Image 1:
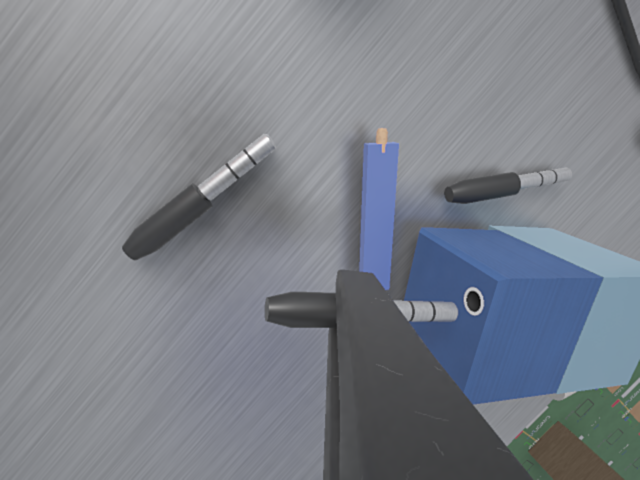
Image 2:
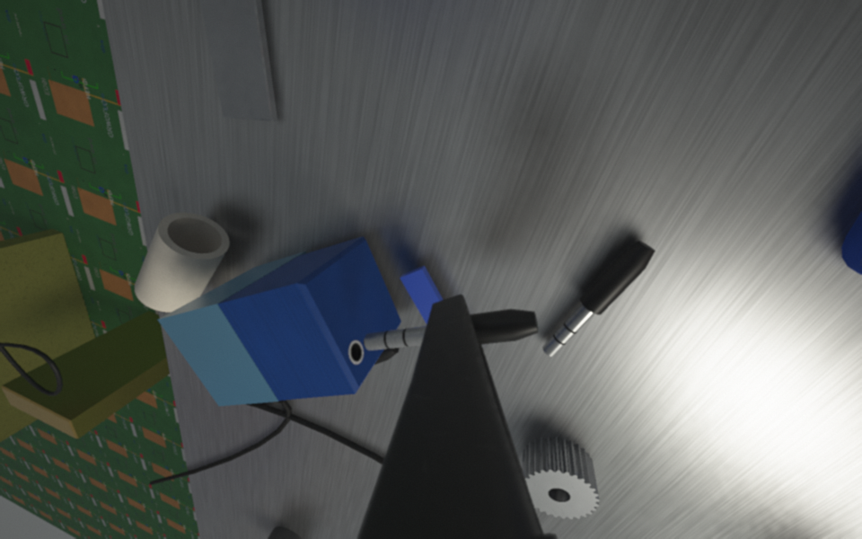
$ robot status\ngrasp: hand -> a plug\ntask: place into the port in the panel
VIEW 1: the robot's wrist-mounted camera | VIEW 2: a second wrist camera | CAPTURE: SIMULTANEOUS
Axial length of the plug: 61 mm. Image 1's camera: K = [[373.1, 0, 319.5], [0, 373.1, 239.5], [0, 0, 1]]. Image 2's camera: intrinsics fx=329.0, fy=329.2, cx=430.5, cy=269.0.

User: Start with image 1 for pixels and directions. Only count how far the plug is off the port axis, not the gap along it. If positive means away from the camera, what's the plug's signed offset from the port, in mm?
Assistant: +2 mm
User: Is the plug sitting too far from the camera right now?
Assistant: Yes
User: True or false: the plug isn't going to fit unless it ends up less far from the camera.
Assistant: True
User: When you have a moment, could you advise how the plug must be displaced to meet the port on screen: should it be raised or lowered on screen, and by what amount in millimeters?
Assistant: Raised, 3 mm
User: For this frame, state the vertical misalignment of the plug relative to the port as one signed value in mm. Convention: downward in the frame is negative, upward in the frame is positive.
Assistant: -3 mm
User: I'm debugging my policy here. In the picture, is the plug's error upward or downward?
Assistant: Downward
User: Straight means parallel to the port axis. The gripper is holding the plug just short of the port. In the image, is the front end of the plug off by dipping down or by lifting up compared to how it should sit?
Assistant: down
